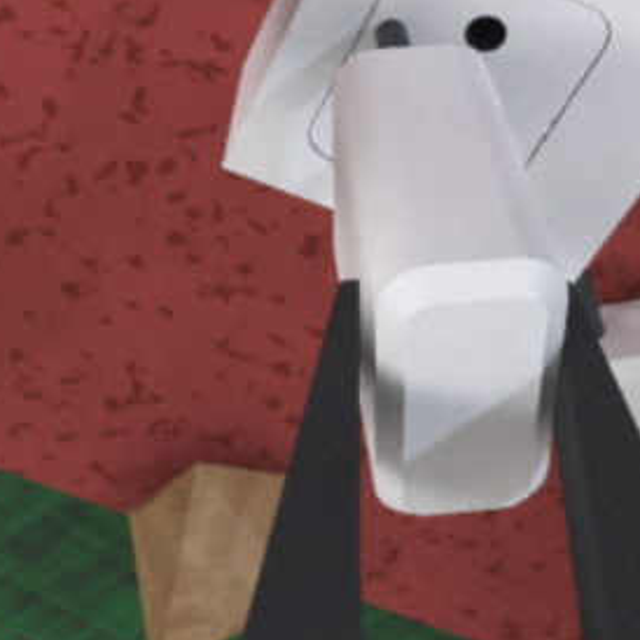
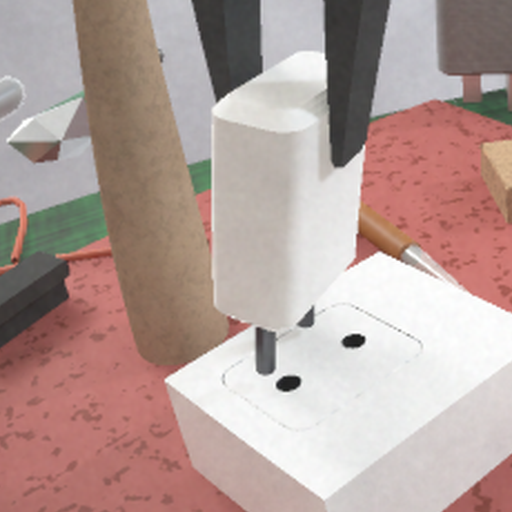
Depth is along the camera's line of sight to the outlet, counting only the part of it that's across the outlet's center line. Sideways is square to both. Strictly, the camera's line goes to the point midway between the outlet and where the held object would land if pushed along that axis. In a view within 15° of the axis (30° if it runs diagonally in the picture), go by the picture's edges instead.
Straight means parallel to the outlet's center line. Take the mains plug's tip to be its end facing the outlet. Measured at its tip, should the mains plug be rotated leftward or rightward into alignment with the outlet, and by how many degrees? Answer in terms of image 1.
Rightward, 10°
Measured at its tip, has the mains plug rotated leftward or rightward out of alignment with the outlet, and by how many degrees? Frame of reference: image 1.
Leftward, 10°
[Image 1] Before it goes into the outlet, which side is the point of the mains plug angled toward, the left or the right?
It's angled toward the left.
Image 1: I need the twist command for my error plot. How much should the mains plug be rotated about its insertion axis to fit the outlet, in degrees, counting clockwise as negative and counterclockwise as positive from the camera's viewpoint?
-24°
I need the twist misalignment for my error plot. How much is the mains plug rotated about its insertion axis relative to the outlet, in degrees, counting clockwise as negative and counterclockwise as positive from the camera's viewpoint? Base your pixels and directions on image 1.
24°
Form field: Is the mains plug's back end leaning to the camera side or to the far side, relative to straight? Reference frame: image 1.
The back end leans 3° to the camera side.
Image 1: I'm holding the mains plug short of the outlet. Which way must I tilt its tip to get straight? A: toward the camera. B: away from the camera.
A
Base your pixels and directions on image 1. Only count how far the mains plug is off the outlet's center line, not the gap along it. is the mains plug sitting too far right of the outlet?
no
